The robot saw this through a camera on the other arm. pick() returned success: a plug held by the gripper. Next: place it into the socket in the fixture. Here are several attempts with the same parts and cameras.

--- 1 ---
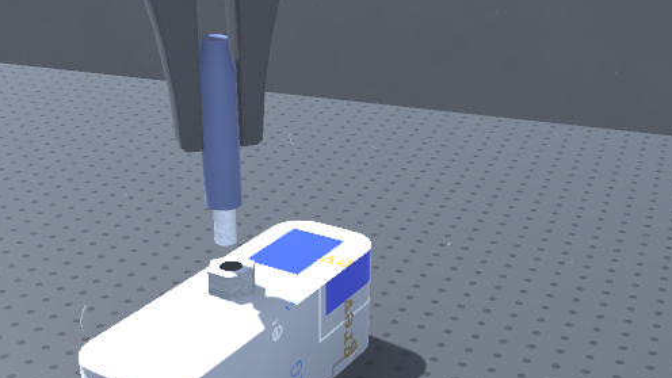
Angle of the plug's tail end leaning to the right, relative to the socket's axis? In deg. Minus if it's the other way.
0

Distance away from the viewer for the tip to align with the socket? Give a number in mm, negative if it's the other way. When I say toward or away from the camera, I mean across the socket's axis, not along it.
-1

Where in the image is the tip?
[226, 244]

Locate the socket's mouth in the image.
[231, 266]

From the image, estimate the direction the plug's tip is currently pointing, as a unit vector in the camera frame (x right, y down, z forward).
[0.01, 0.84, 0.54]

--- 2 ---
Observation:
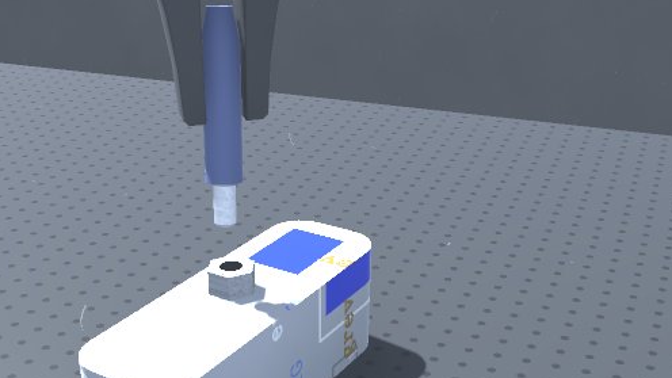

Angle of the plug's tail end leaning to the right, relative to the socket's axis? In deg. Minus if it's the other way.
2

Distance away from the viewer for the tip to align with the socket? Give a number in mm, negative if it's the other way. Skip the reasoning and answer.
2

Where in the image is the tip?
[225, 225]

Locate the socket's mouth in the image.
[231, 266]

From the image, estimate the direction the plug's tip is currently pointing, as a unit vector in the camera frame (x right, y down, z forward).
[-0.01, 0.91, 0.40]

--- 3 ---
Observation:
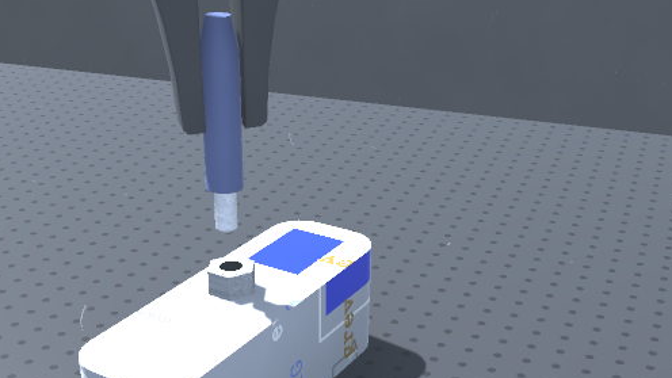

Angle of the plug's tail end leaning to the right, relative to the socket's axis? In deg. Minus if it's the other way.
1

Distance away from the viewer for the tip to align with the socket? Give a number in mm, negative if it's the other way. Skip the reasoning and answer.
2

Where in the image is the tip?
[226, 229]

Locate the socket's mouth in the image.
[231, 266]

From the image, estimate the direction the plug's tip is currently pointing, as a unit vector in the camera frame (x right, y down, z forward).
[0.00, 0.86, 0.51]

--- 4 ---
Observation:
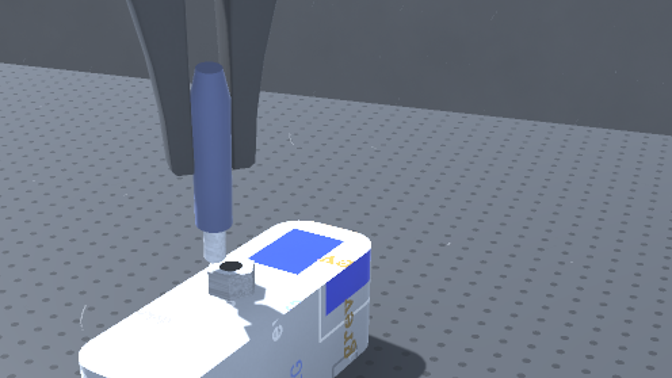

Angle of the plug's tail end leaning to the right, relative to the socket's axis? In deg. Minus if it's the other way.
2

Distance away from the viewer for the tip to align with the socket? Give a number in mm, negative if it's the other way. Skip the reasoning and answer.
1

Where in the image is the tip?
[215, 259]

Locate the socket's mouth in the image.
[231, 266]

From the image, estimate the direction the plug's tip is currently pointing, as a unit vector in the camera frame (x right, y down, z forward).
[-0.04, 0.74, 0.68]

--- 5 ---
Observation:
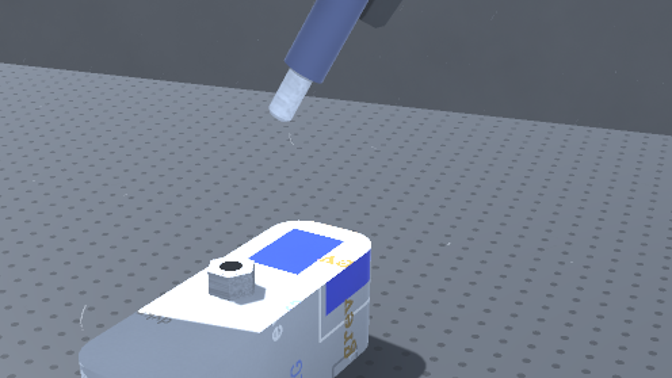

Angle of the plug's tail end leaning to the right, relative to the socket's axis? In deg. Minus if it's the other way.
30

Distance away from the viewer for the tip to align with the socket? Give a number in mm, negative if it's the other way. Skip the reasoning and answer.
20

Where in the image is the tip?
[278, 116]

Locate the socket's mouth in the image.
[231, 266]

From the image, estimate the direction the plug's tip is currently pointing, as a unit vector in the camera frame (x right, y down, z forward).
[-0.49, 0.75, 0.44]

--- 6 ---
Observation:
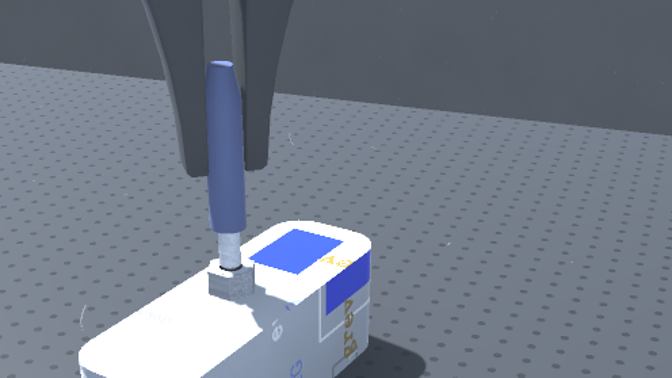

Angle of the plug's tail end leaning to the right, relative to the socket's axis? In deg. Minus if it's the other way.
0

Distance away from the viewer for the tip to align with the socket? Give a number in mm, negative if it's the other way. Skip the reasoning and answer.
0

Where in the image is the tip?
[230, 266]

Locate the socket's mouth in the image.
[231, 266]

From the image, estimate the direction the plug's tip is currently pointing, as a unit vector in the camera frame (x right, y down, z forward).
[0.00, 0.84, 0.54]

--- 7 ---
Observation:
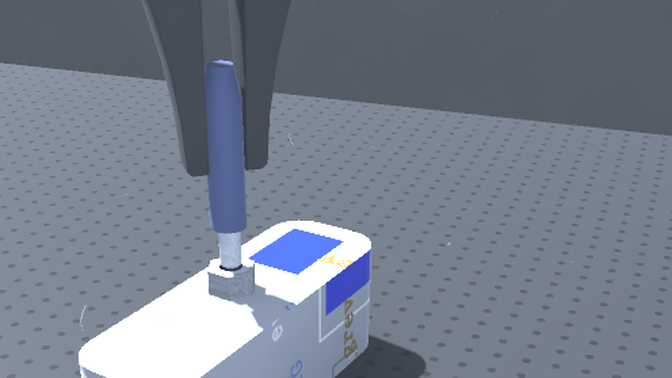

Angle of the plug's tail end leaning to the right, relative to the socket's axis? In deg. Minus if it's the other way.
0

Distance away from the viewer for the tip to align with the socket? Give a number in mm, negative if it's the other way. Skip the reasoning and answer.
0

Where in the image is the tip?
[231, 265]

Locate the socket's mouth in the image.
[231, 266]

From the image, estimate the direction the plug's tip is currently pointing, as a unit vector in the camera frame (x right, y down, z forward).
[0.01, 0.84, 0.54]
